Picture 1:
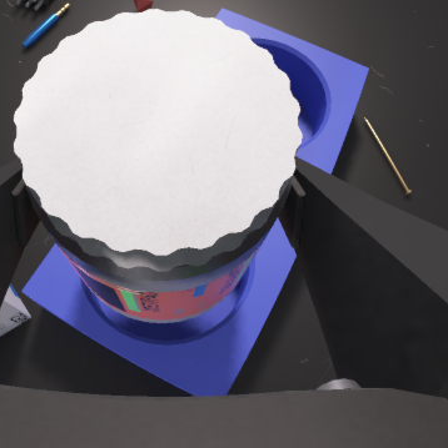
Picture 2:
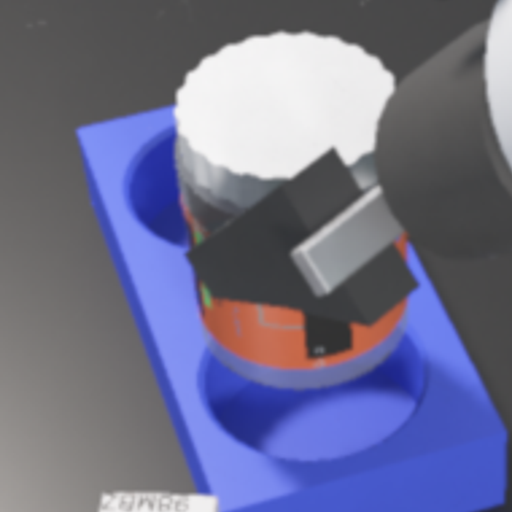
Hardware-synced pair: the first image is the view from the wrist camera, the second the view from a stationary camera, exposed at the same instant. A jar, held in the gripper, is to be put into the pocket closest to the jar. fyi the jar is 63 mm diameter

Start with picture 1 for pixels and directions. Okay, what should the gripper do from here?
It's lined up and straight, so push it straight in.
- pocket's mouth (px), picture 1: [166, 257]
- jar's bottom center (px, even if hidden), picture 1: [161, 237]
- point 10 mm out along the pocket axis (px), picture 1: [166, 250]
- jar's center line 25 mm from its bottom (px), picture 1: [160, 212]
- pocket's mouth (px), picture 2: [313, 372]
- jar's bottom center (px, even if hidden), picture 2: [304, 315]
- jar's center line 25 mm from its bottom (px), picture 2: [299, 255]
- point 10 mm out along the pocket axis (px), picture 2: [311, 350]
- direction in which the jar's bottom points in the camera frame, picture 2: [0.01, 0.64, 0.77]
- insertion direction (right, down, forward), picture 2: [0.01, 0.64, 0.77]
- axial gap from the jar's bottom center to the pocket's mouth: 26 mm
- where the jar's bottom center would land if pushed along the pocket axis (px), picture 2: [310, 375]
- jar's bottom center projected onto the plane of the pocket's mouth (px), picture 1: [162, 257]

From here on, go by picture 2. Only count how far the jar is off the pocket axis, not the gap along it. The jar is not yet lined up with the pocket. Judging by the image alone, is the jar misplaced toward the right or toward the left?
Toward the left

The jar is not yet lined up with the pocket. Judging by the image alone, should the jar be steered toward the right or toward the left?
Toward the right
